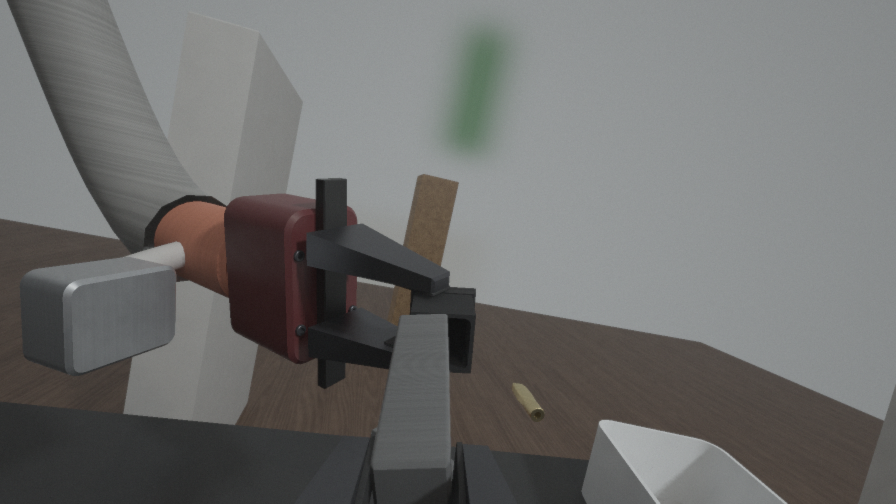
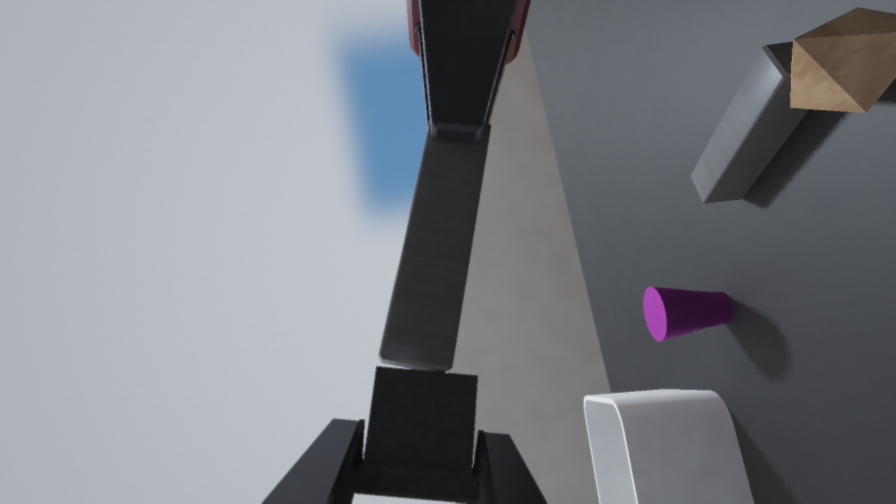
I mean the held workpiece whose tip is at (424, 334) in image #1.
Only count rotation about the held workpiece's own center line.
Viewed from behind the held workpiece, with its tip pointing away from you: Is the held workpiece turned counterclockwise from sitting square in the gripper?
Yes

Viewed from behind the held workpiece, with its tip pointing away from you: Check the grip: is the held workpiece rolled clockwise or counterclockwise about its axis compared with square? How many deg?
Counterclockwise, 7°

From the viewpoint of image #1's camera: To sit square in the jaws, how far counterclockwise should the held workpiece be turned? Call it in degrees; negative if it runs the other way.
-7
